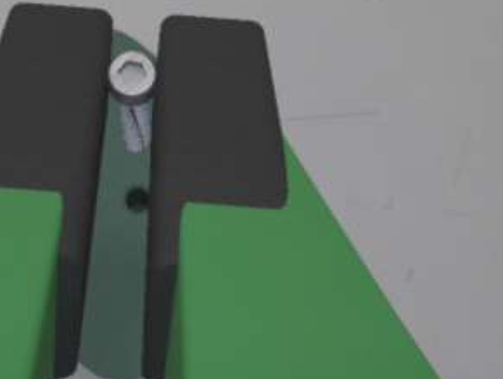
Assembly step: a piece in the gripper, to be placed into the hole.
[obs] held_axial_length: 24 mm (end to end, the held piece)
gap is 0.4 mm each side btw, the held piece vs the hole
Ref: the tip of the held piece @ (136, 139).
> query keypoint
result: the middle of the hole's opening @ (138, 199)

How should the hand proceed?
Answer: It's lined up and straight, so slide it straight in.
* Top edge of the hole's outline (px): (138, 187)
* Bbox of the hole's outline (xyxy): [125, 187, 150, 211]
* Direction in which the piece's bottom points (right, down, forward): [0.02, 0.34, 0.94]
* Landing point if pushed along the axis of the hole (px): (140, 201)
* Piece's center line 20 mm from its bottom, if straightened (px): (133, 86)
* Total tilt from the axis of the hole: 0 deg
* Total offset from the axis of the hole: 0.4 mm
